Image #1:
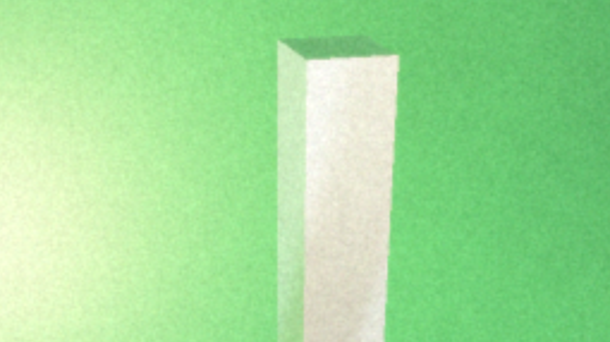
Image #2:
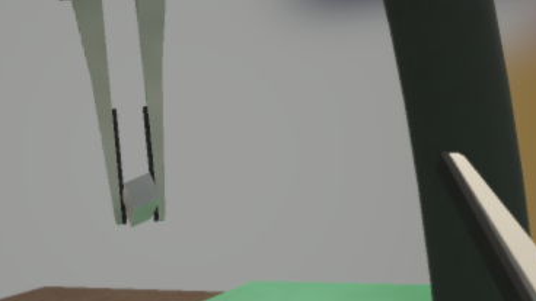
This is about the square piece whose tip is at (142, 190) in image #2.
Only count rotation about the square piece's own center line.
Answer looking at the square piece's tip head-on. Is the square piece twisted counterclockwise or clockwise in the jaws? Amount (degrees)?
Counterclockwise, 18°
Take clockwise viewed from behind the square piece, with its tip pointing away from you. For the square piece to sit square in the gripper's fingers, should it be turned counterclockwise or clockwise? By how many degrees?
Counterclockwise, 18°
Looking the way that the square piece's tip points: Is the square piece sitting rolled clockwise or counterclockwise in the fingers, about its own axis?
Clockwise
